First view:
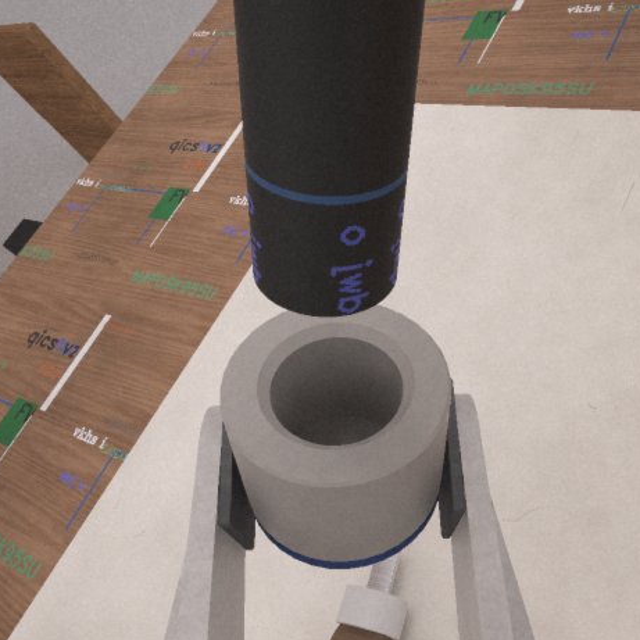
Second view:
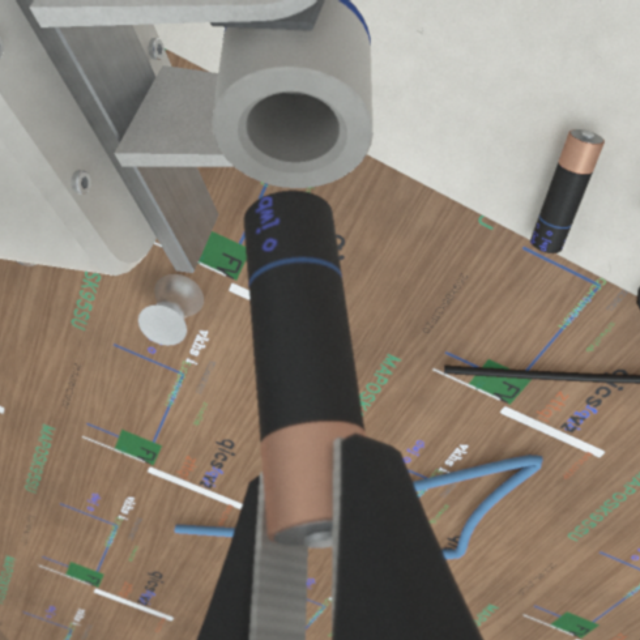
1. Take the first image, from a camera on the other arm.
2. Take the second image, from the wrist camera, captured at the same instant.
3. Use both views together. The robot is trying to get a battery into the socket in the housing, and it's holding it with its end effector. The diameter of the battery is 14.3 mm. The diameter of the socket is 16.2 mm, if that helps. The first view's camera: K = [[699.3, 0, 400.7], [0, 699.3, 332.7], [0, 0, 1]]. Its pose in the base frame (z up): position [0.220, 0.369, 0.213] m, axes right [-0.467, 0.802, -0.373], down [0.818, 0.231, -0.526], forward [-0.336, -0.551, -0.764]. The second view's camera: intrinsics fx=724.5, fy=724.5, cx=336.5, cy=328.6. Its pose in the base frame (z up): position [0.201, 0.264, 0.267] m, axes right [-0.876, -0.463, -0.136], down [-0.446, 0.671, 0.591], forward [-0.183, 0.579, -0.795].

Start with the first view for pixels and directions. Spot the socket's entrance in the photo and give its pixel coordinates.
[336, 381]

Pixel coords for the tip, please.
[325, 273]

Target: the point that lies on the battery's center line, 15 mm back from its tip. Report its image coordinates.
[327, 134]

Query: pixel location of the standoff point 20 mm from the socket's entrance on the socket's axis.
[324, 260]

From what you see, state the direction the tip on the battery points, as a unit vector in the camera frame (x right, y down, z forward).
[-0.08, 0.74, 0.67]

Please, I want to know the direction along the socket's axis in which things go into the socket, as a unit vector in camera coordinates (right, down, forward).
[-0.01, 0.65, 0.76]

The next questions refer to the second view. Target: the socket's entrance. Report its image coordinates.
[292, 134]

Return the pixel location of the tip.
[288, 217]

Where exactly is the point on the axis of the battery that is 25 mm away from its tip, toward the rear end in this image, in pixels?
[304, 357]

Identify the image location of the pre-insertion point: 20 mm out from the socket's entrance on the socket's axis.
[287, 225]

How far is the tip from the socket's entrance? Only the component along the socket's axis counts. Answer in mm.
18.3 mm

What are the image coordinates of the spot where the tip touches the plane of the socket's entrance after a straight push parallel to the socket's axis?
[292, 134]

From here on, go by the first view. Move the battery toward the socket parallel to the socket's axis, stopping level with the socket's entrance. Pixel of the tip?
[336, 381]

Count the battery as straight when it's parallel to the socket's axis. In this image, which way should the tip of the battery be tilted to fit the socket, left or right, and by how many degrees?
Right, 5.0 degrees

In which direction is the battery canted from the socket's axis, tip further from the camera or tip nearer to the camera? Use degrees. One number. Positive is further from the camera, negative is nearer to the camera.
-6.5

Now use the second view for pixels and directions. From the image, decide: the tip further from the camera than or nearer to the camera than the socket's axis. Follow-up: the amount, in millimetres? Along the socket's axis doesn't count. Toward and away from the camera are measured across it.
0.0 mm
